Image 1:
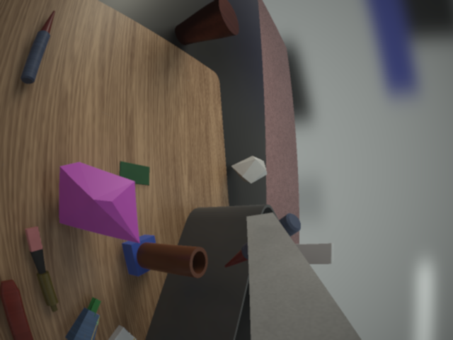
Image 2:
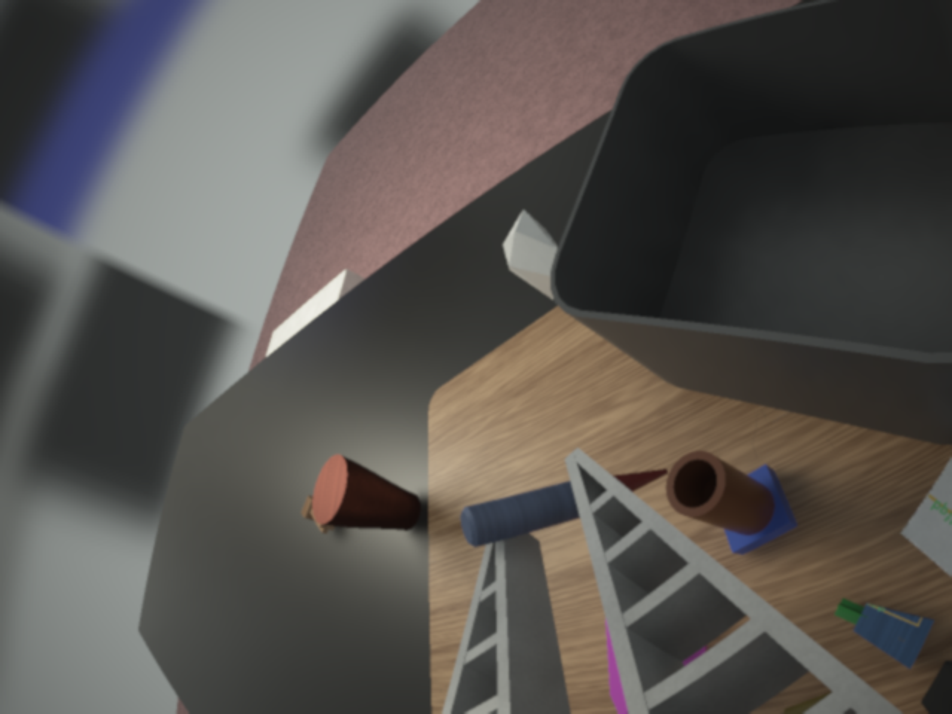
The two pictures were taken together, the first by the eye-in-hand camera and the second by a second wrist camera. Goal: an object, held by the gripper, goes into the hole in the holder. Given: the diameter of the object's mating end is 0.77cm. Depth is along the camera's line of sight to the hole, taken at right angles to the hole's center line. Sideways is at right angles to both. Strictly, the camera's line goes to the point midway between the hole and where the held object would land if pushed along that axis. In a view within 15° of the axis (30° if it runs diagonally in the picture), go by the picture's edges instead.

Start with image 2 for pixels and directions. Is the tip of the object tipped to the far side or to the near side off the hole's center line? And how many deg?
Near side, 13°
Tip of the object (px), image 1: (225, 266)
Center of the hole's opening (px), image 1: (199, 262)
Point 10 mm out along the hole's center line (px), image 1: (212, 263)
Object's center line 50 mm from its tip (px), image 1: (285, 228)
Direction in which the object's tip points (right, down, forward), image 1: [-0.56, 0.60, 0.57]
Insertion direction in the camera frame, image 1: [-0.88, 0.10, 0.46]
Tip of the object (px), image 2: (666, 471)
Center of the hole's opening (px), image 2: (694, 483)
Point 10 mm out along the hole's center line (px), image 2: (679, 476)
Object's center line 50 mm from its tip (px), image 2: (493, 521)
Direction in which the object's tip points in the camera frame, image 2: [0.94, -0.14, 0.32]
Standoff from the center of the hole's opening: 19.5 mm
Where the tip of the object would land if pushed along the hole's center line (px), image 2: (697, 485)
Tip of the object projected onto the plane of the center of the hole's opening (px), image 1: (198, 263)
